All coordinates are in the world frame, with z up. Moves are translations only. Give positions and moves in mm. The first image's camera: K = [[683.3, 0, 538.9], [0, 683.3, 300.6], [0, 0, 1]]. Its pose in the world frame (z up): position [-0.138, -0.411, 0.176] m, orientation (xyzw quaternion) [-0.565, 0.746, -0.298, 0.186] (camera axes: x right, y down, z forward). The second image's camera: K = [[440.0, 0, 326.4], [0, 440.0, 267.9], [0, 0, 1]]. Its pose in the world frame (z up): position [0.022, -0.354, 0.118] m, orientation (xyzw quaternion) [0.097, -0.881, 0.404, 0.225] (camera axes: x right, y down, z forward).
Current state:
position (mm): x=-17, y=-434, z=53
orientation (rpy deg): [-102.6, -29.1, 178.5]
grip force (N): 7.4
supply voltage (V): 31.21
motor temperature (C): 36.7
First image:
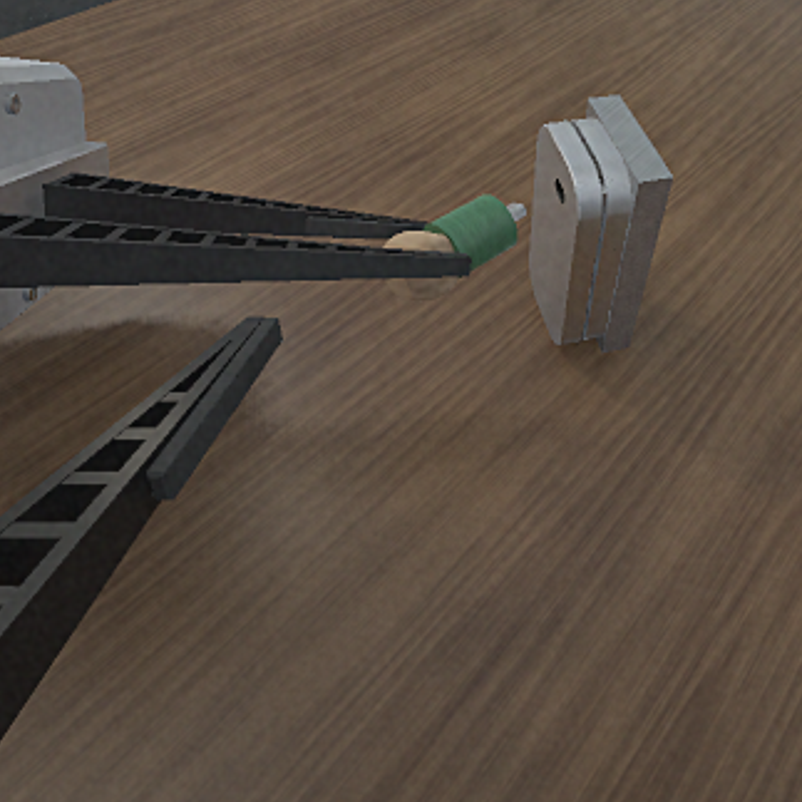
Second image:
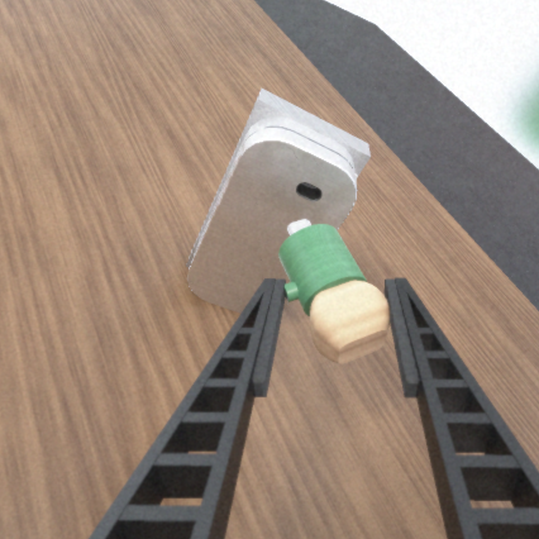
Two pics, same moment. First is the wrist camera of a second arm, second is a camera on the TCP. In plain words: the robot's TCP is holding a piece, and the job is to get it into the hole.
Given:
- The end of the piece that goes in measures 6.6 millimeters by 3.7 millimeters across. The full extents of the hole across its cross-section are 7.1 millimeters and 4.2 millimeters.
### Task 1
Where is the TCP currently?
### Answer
x=-17, y=-434, z=53
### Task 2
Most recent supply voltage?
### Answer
31.21 V
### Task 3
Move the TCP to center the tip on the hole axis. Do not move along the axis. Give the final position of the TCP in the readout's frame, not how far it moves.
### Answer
x=-18, y=-434, z=58
